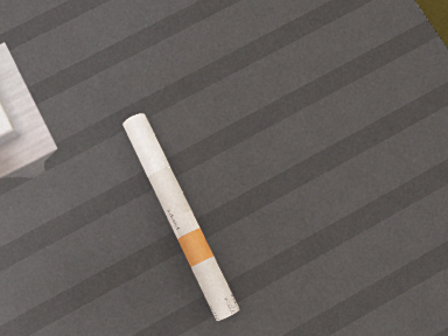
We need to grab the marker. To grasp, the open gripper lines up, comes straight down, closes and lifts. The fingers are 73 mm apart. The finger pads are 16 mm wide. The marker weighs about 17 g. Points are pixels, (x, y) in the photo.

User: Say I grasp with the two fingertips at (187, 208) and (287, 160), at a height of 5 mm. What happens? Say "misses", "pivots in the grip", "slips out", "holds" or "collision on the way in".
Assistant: collision on the way in
